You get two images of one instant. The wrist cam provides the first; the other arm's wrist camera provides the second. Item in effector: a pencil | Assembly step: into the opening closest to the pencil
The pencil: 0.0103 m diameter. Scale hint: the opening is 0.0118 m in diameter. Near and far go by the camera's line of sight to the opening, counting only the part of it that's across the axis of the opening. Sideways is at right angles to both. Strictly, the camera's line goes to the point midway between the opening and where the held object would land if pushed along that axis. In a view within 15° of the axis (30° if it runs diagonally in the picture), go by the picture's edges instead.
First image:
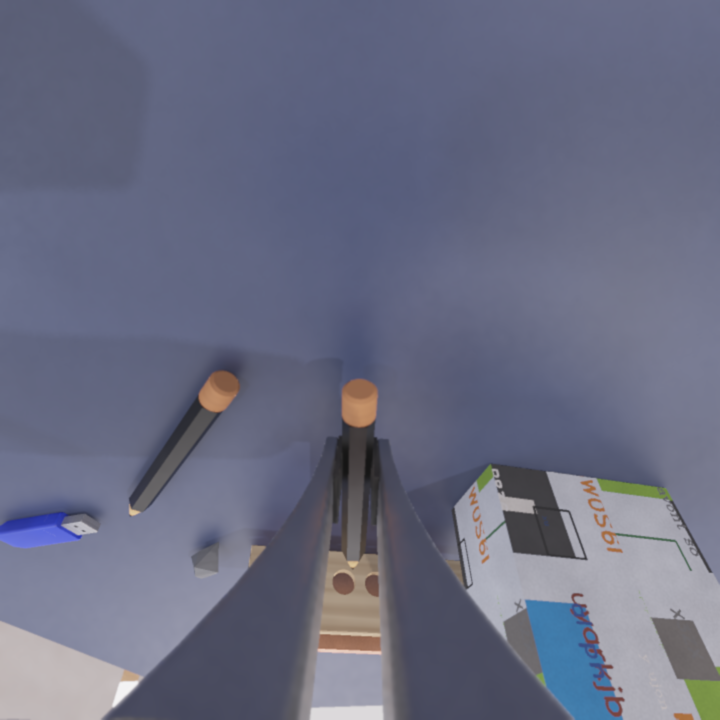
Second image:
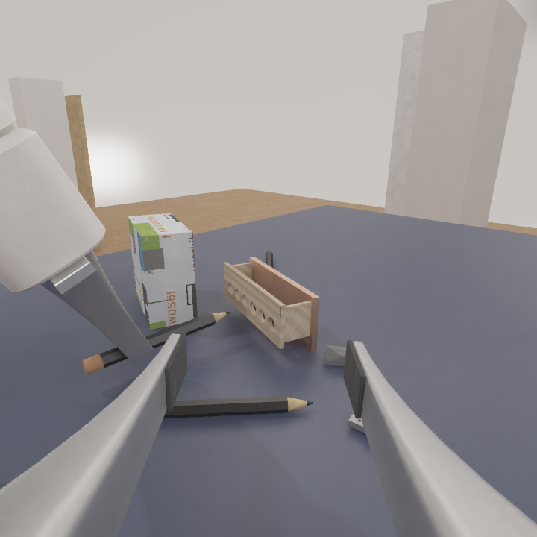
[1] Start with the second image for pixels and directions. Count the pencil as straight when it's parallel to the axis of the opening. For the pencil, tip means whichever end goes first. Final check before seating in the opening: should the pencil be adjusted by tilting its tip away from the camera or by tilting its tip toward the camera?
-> It should be adjusted by tilting its tip 7° toward the camera.
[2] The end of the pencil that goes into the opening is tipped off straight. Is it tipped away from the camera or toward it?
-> away
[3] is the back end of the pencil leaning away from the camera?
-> no
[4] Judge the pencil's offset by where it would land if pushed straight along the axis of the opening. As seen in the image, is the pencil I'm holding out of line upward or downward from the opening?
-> upward
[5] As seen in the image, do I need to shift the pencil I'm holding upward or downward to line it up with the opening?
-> downward
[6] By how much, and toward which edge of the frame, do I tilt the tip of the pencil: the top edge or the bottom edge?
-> 8° toward the bottom edge
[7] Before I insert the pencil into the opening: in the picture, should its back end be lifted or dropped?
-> Lifted
